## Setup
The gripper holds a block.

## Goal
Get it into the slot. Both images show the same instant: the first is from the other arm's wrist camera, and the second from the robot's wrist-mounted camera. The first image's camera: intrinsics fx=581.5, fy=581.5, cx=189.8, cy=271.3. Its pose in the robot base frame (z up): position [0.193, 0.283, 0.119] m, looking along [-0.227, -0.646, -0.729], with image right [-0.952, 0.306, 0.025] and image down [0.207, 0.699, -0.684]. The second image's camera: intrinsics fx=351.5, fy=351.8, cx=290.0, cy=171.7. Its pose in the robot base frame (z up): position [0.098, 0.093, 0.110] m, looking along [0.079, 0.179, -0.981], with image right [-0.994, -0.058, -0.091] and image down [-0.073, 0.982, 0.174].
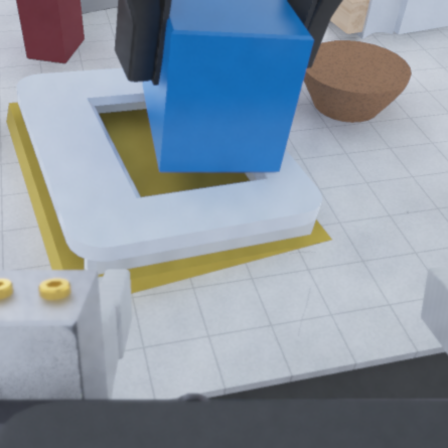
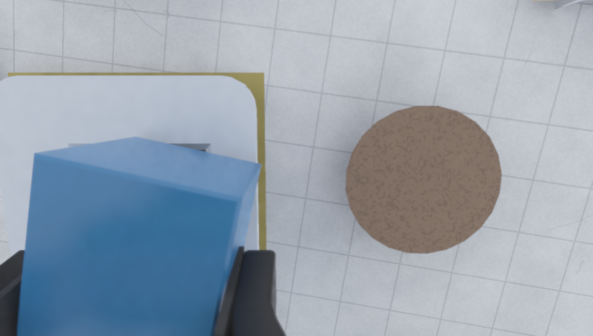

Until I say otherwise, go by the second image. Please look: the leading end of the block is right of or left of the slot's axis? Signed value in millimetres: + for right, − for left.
11.9
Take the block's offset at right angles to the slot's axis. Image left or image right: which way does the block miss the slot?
Image right
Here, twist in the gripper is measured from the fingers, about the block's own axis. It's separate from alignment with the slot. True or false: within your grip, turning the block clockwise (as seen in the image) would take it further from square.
True
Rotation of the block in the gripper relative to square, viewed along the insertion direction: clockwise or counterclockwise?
Clockwise
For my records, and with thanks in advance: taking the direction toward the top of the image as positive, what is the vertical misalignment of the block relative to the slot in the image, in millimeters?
+1.2 mm
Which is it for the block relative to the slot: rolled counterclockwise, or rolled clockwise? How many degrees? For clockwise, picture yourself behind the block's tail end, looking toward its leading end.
Clockwise, 12 degrees
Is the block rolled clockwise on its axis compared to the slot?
Yes
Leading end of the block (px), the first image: [205, 127]
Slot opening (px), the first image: [172, 136]
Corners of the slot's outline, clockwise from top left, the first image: [94, 100], [196, 91], [259, 175], [141, 192]
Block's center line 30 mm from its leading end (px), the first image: [218, 35]
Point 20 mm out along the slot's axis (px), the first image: [178, 76]
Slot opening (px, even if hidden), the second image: [146, 235]
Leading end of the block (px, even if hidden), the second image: [184, 232]
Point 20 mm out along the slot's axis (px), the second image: [113, 264]
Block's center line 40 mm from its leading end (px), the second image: [120, 306]
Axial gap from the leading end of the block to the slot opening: 0.8 mm
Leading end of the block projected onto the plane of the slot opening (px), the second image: [185, 231]
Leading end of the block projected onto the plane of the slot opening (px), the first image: [205, 130]
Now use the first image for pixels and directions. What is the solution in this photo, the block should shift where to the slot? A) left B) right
A
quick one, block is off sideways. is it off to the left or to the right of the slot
to the right
